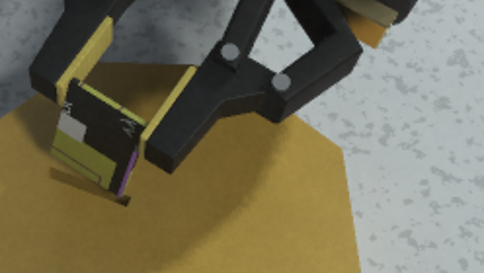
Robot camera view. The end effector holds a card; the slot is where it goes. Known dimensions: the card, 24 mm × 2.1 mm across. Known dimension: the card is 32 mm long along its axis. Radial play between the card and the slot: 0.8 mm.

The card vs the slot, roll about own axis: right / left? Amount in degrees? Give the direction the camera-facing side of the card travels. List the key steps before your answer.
Across its leading end, its midline runs from (52, 151) to (122, 196)
Matched to the slot, that would run from (49, 155) to (125, 192)
So it's rolled about 9° left
=> Left, 9 degrees
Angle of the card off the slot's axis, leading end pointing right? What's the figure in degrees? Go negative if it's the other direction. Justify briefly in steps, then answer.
Leading end at (87, 173)
30 mm back along its center line: (108, 106)
If it were straight, that would be at (89, 104)
The difference has a component of 19.2 px right
At about 3.85 px/mm, that's 19.2 / 3.85 = 5.0 mm
Its upper end leans asin(5.0 / 30) = 10° that way, so its leading end points left
=> -10
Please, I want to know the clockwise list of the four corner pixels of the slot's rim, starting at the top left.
(49, 166), (131, 197), (126, 206), (44, 175)
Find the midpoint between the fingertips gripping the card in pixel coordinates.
(99, 121)
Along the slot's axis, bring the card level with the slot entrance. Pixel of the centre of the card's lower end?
(86, 180)
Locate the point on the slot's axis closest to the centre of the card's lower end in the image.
(87, 179)
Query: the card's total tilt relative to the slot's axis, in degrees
10 degrees
